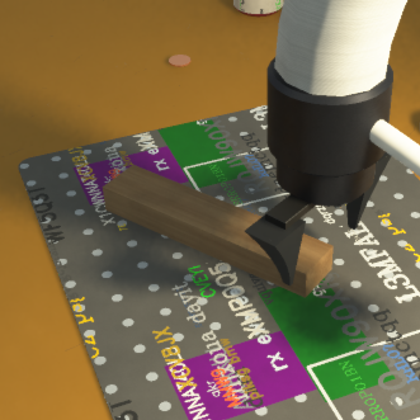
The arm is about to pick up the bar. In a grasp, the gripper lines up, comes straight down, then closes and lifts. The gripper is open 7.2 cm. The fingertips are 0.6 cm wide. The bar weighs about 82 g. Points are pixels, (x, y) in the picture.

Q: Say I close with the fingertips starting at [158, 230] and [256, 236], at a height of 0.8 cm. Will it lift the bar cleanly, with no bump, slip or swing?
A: No
